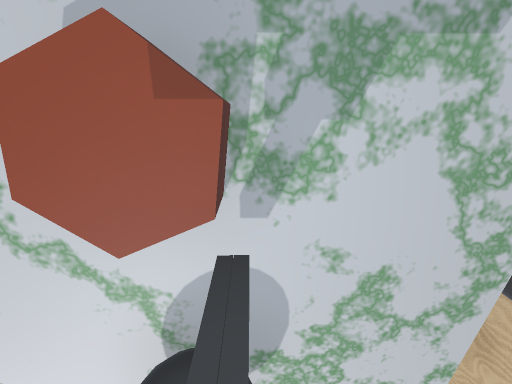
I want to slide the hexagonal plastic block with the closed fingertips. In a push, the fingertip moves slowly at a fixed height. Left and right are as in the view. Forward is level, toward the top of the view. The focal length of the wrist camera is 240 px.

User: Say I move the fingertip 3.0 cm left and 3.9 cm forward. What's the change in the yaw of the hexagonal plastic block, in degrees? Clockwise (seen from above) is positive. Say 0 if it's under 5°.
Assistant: 0

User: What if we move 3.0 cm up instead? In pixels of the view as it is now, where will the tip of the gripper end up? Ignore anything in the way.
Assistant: [227, 321]
